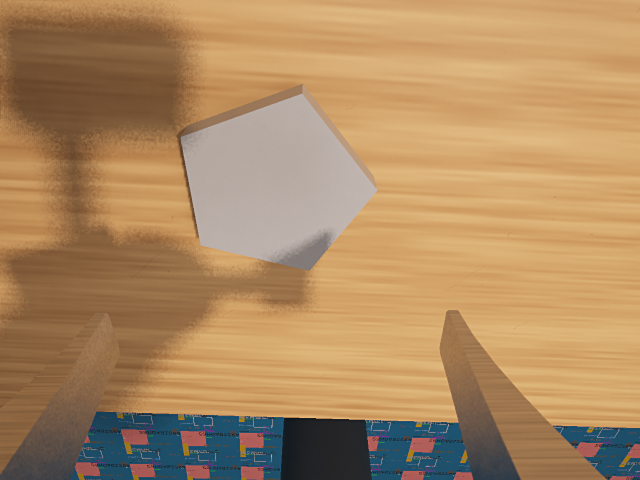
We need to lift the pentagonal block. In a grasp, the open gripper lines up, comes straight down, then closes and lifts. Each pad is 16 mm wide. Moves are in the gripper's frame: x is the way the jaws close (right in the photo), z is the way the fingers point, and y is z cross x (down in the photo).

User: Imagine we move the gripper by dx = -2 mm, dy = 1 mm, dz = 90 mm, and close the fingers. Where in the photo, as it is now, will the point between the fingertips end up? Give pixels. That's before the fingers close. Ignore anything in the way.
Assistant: [286, 188]

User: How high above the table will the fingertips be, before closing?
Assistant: 11 mm

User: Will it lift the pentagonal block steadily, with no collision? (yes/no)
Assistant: yes

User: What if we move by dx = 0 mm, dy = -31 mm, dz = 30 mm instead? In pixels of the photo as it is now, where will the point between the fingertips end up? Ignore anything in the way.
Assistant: [280, 181]

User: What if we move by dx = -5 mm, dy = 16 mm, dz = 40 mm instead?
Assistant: [274, 285]
